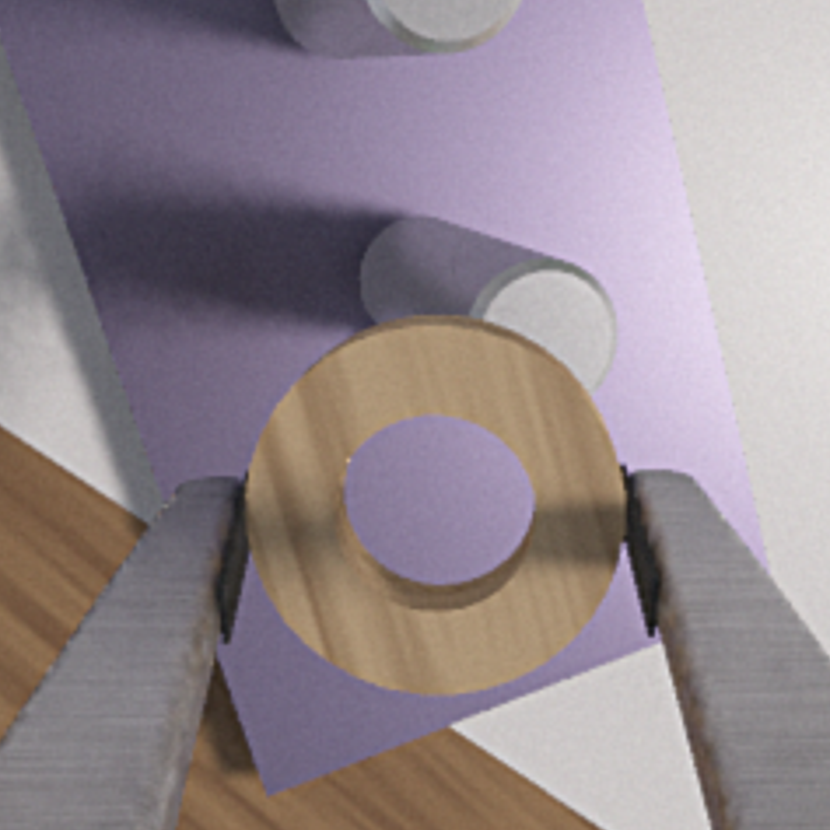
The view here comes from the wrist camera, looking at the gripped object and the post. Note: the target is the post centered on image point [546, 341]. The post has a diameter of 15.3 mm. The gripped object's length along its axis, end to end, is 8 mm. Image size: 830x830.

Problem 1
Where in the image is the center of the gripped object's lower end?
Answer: (439,492)
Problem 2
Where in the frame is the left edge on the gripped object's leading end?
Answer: (261,492)
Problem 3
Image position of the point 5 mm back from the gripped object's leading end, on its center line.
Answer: (436,506)
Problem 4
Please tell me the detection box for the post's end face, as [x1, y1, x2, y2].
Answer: [479, 271, 611, 410]
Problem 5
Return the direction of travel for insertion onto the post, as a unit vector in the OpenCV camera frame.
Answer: [-0.27, -0.23, 0.94]
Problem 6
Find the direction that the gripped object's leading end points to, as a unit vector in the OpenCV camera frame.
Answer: [0.05, -0.20, 0.98]
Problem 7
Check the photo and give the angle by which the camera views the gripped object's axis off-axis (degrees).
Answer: 14°
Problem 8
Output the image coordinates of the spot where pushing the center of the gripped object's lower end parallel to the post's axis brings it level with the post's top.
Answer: (421,475)
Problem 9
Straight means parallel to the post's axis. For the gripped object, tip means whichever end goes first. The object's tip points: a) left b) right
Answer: b
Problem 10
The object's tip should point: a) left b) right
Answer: a
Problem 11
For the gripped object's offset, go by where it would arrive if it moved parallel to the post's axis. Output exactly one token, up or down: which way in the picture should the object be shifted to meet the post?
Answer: up
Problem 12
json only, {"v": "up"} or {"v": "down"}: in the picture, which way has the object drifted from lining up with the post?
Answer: {"v": "down"}
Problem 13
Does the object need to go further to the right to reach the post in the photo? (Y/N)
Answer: Y
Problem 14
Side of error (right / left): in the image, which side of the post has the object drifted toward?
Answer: Left
